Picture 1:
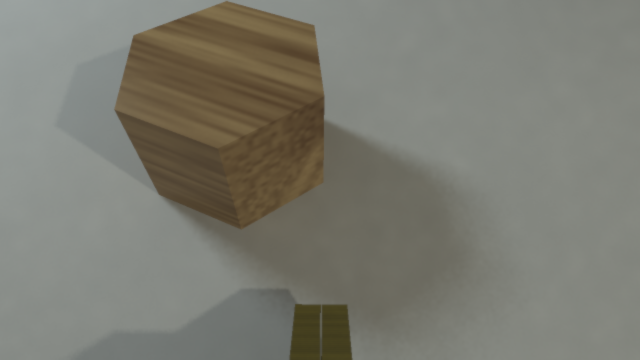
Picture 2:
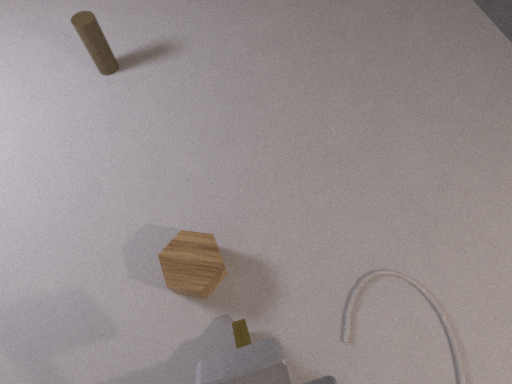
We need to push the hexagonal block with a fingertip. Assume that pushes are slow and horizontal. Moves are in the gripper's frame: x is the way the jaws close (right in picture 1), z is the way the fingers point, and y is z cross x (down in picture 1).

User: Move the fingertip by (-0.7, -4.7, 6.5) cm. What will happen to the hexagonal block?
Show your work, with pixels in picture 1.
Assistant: The push goes from (321, 335) to (303, 115).
In picture 1, it goes mostly up.
The center of mass is at (233, 113). Projected to the push's height, it's at (239, 136).
The push's line passes right of the center of mass.
Pushing up, right of the center of mass, turns it counterclockwise.
Answer: It slides, and turns counterclockwise by about 40° (seen from above).
